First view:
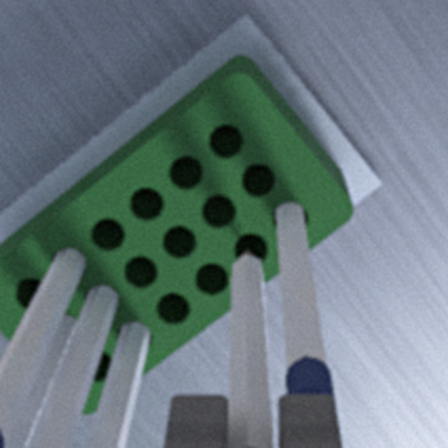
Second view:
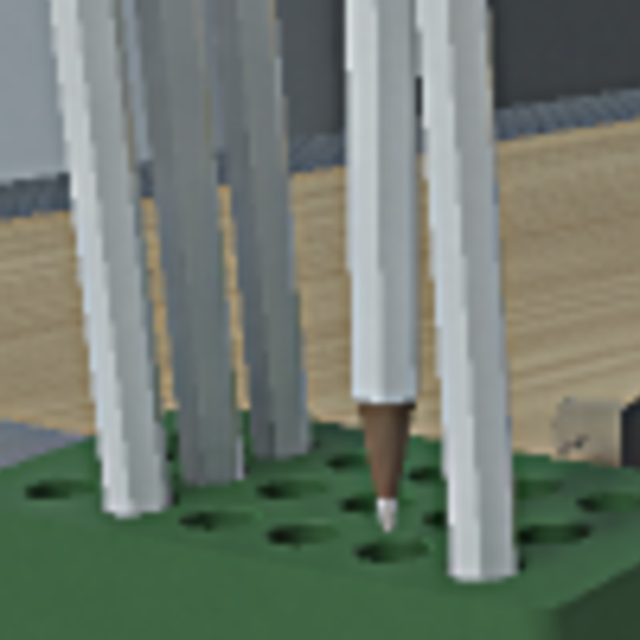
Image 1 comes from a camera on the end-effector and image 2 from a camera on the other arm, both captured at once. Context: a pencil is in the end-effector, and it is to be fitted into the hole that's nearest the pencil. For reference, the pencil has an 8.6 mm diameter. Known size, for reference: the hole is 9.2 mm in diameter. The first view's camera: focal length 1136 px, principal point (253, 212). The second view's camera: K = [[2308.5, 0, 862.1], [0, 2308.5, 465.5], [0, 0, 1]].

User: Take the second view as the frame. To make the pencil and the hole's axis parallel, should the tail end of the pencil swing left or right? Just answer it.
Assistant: left
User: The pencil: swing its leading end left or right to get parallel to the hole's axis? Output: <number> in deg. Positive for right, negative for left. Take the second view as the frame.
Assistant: 3
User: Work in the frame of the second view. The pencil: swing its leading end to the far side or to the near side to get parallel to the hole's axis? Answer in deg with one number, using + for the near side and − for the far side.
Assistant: 0
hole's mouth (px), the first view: (250, 249)
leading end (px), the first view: (247, 252)
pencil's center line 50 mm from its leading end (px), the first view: (248, 308)
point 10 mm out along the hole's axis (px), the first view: (250, 260)
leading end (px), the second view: (387, 530)
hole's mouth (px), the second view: (393, 548)
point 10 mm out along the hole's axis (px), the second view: (387, 471)
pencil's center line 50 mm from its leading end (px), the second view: (383, 125)
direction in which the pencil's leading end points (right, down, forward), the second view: [-0.05, 0.96, 0.28]
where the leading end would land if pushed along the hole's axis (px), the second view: (388, 546)
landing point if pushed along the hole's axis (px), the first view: (247, 250)
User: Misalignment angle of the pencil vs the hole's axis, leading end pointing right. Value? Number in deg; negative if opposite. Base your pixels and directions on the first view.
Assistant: -1
